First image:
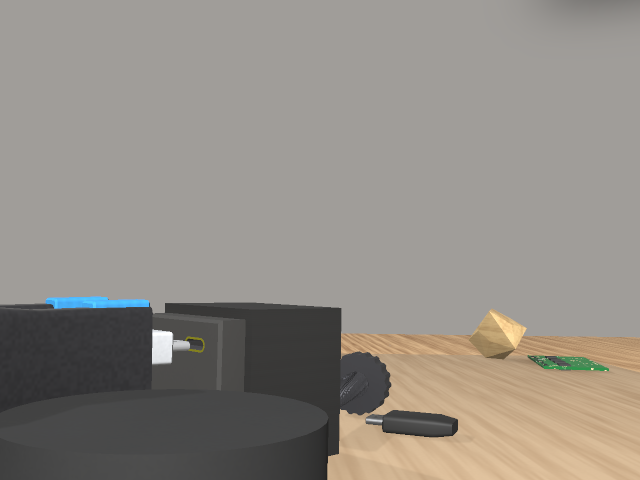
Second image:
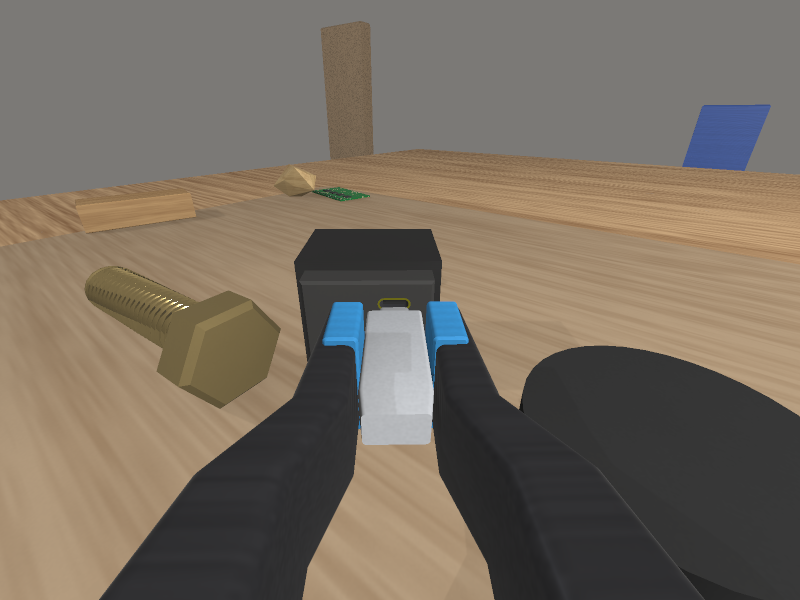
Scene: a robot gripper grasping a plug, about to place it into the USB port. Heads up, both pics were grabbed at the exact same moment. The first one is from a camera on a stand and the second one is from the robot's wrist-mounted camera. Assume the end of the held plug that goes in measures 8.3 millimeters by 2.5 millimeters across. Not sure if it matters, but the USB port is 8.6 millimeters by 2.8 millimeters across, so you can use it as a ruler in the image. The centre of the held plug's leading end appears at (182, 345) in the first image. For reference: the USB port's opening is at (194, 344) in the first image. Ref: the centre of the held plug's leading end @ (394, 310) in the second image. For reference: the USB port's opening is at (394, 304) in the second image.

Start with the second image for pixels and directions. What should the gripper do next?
It's lined up and straight, so push it straight in.
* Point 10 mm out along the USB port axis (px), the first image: (162, 346)
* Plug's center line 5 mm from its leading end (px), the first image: (166, 345)
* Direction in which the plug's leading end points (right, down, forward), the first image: [0.73, 0.06, 0.68]
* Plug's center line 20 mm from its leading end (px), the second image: (395, 351)
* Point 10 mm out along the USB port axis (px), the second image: (394, 321)
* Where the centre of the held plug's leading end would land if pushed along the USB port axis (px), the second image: (394, 304)
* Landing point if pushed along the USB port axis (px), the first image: (194, 344)
